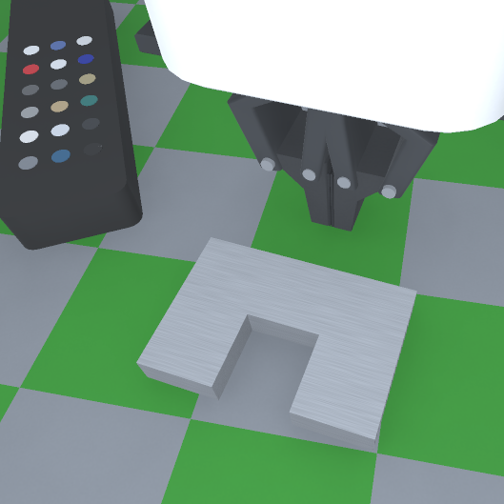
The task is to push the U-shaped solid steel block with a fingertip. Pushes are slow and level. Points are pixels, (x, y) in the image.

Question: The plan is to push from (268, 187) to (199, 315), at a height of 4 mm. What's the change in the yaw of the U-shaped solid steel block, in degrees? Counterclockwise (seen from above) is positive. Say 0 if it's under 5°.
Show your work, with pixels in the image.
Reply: In the image, it goes mostly down.
The center of mass is at (286, 327).
The push's line passes left of the center of mass.
Pushing down, left of the center of mass, turns it counterclockwise.
Answer: 40
